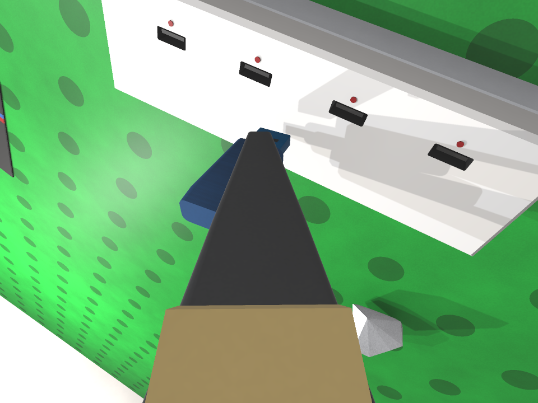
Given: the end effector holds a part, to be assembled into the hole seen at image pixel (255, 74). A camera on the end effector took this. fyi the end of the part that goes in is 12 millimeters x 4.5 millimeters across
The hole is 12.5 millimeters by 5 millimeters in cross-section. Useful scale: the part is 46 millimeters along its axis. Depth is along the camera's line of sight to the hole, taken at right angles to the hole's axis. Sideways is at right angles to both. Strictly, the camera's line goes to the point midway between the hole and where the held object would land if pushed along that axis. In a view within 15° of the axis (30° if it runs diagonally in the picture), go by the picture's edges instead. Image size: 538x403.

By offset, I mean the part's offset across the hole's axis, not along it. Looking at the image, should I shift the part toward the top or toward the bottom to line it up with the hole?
Shift it toward the top of the image.

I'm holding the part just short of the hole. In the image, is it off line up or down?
down

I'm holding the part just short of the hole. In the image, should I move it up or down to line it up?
up

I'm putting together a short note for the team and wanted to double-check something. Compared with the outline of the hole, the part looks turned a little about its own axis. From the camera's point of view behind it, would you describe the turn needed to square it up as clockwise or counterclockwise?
Clockwise
